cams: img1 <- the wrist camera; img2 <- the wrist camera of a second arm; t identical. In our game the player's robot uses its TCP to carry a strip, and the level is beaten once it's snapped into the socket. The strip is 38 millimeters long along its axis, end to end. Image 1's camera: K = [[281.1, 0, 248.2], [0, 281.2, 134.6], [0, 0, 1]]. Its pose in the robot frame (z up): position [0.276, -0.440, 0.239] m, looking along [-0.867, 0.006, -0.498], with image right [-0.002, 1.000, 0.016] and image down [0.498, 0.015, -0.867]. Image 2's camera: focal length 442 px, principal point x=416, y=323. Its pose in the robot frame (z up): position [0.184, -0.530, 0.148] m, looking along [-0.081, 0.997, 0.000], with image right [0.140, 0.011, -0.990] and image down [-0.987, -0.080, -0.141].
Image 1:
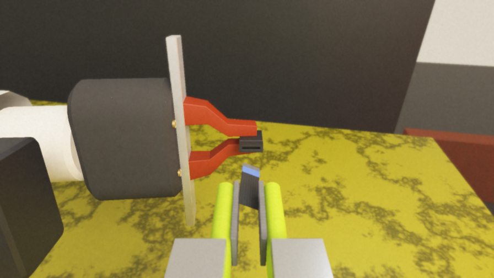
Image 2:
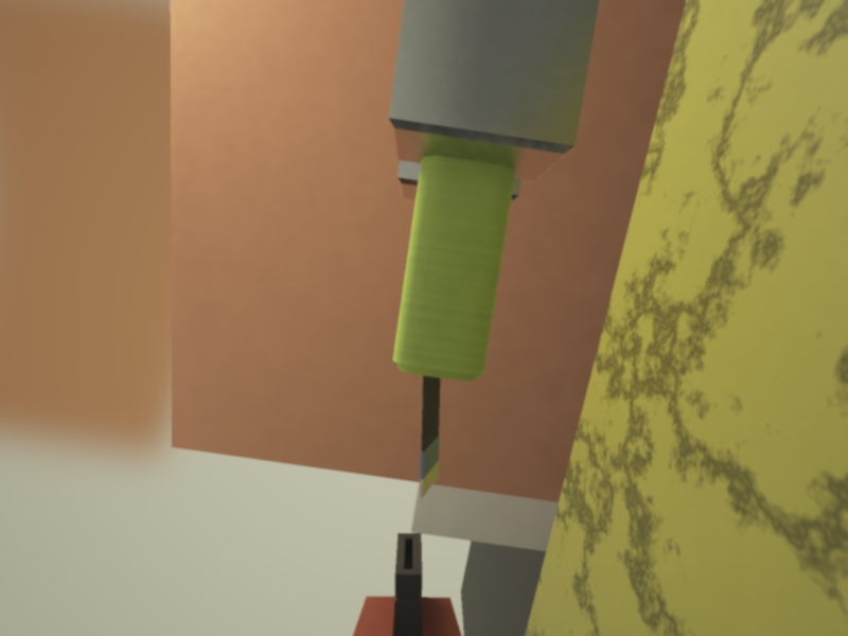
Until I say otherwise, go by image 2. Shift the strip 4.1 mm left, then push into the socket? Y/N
No. Tilt the strip's rear end 3° away from the camera, pivoting on its leading end. Twist it 21° counterclockwise, as seen from its rear end. Then make that move, and push it straight in.

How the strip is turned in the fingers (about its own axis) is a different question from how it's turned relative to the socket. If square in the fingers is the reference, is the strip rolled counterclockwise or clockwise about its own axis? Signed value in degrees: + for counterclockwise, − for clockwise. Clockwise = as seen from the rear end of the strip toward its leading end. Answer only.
-21
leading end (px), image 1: x=251, y=165
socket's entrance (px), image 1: x=251, y=148
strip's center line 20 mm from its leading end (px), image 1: x=249, y=184
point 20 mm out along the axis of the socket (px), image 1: x=251, y=163
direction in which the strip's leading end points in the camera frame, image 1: [0.05, -0.39, 0.92]
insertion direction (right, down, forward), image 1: [0.00, -0.39, 0.92]
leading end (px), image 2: x=429, y=486
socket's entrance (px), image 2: x=409, y=552
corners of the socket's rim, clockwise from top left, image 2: x=405, y=537, x=413, y=537, x=412, y=568, x=404, y=568
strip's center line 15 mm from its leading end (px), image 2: x=431, y=420
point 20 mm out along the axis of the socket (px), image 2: x=410, y=464
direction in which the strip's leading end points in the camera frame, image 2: [-0.02, 0.99, 0.13]
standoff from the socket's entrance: 15.1 mm
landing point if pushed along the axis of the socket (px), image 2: x=427, y=552
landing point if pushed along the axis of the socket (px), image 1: x=251, y=154
